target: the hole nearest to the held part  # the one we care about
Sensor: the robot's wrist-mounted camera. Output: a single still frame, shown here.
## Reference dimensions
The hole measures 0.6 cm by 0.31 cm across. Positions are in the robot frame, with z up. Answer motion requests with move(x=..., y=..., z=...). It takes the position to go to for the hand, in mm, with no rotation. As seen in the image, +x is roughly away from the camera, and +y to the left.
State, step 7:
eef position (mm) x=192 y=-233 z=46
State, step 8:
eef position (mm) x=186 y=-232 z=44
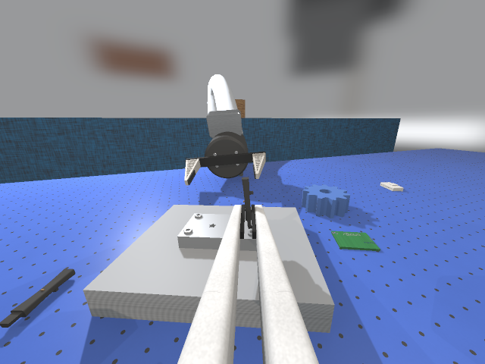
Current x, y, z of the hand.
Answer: x=186 y=-232 z=44
